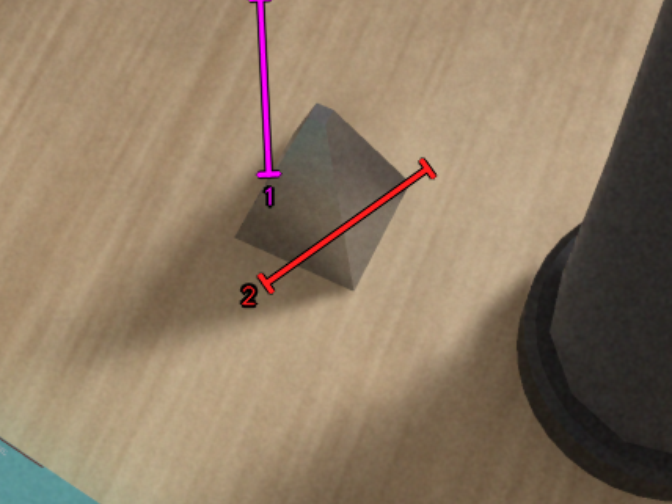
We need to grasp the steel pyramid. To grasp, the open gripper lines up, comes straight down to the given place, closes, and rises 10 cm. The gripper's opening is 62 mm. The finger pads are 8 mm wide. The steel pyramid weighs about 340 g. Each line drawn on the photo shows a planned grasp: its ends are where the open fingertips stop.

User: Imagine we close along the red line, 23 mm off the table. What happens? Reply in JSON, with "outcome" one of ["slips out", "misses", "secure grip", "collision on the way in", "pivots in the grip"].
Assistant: {"outcome": "slips out"}
